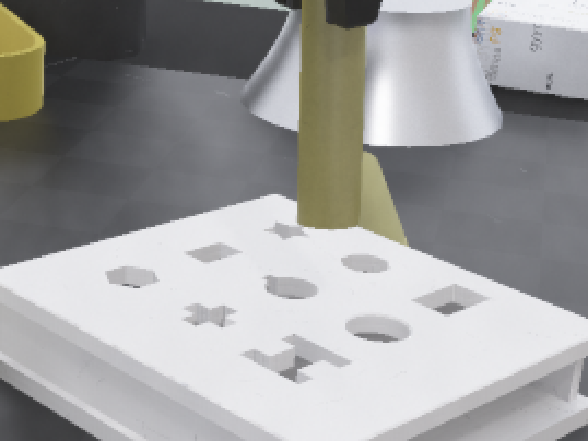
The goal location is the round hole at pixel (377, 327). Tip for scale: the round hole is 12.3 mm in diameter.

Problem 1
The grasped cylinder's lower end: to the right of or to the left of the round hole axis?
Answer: left
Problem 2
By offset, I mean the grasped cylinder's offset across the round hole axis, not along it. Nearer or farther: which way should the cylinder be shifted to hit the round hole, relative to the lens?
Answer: Nearer
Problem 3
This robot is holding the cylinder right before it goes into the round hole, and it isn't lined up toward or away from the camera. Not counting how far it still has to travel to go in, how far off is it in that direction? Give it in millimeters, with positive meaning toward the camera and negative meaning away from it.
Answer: -2 mm
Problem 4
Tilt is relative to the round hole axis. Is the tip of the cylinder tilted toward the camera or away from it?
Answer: toward
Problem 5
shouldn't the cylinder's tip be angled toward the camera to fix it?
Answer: no
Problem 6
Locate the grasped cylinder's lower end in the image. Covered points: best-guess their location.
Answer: [328, 222]
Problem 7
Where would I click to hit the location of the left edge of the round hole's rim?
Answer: [345, 323]
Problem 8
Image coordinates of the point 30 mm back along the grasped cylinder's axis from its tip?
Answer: [332, 61]
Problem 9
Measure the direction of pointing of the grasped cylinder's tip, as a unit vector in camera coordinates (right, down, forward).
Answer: [-0.01, 0.96, 0.26]
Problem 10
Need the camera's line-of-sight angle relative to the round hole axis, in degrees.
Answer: 66°
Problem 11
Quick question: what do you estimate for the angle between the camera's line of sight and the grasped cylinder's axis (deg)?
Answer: 76°
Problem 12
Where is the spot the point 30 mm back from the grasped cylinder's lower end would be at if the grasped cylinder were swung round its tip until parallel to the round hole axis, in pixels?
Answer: [344, 65]
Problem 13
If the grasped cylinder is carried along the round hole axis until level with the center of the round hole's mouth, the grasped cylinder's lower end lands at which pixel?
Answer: [318, 315]
